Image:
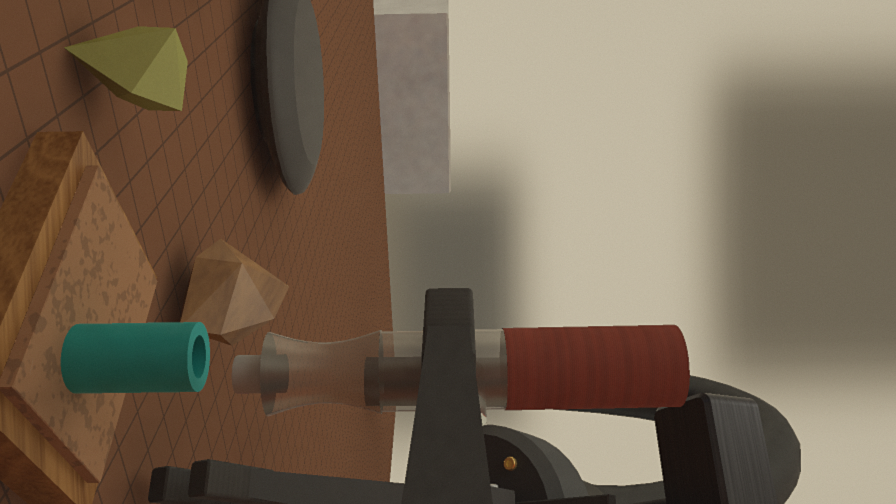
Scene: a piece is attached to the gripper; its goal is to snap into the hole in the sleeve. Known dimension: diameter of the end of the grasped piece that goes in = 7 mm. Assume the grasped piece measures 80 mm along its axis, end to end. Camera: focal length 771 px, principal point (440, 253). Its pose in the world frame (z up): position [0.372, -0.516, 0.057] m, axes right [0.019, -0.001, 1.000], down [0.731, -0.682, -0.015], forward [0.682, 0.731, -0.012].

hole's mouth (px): (199, 356)
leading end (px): (236, 374)
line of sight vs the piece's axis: 76 degrees
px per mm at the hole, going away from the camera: 1.8
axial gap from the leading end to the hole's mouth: 7.3 mm
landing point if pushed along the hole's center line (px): (196, 375)
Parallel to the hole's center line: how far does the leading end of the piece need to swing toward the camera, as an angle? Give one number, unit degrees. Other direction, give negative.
-1
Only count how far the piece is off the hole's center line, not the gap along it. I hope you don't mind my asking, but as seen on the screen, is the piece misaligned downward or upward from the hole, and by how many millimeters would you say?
Downward, 3.3 mm
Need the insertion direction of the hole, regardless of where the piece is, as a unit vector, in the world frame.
[0.00, 0.00, -1.00]
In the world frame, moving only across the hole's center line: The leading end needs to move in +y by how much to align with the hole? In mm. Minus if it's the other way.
3.3
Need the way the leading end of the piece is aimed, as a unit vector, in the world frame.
[-0.02, -0.02, -1.00]
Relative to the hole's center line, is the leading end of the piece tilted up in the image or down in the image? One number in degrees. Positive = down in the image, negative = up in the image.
0
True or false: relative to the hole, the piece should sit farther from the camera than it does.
True
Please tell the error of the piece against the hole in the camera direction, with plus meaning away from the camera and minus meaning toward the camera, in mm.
-1.2 mm
